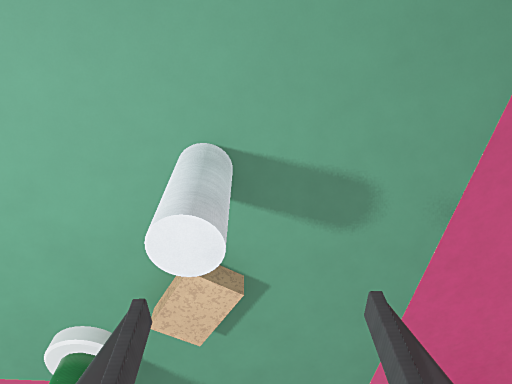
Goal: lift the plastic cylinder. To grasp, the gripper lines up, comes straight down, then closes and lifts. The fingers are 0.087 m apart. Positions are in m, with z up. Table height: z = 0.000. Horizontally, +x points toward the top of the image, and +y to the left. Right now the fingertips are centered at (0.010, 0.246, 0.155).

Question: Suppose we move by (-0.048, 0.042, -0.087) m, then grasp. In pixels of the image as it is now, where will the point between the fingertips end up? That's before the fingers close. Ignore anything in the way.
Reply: (195, 254)

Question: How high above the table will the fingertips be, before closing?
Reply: 0.069 m

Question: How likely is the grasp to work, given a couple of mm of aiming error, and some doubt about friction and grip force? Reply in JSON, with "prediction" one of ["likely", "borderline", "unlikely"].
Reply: {"prediction": "unlikely"}

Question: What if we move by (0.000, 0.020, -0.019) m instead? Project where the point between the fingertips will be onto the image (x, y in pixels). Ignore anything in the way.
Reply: (211, 273)

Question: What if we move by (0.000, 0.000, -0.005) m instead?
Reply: (257, 297)

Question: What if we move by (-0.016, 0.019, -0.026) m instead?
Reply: (217, 286)

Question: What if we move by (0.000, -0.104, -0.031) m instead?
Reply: (468, 251)

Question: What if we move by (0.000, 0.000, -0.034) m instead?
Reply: (256, 250)

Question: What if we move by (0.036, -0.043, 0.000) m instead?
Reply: (381, 234)

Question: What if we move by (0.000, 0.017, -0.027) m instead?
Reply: (219, 261)

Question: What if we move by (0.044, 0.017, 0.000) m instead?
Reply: (208, 217)
